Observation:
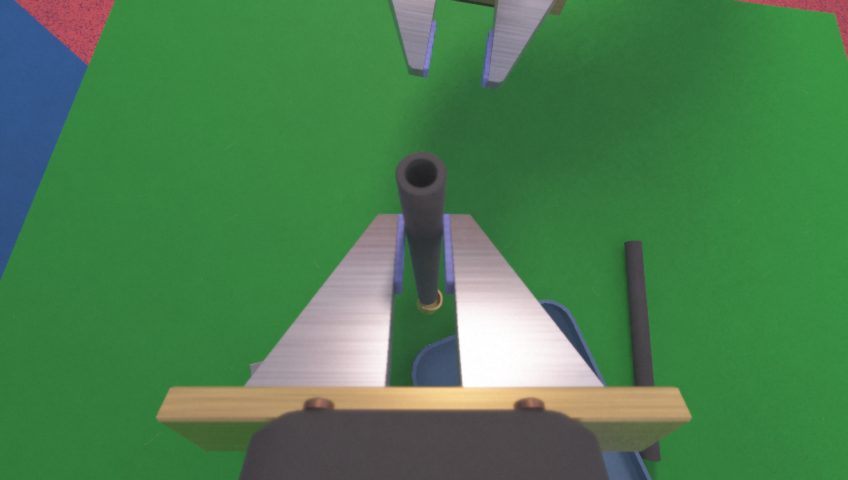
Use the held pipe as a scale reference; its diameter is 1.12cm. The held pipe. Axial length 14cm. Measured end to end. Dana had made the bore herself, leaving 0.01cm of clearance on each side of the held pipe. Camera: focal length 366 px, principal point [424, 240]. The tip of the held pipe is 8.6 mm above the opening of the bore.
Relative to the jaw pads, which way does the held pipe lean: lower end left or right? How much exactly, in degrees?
Right, 1.1°

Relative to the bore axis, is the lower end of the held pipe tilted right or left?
Right

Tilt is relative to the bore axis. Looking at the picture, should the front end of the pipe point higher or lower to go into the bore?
higher

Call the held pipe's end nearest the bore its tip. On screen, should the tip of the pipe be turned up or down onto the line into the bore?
up

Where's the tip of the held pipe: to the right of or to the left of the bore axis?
Left

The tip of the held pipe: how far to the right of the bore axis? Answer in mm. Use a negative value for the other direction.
-2.6

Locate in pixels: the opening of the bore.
[431, 298]

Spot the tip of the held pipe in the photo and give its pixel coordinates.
[427, 295]

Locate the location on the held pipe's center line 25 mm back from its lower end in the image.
[427, 285]

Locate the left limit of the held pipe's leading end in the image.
[418, 295]

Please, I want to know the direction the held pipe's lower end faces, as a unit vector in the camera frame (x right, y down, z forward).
[0.02, 0.33, 0.94]

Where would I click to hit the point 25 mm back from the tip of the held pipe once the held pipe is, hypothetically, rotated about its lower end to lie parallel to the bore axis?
[431, 289]

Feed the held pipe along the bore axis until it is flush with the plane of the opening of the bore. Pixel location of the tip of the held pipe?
[426, 296]
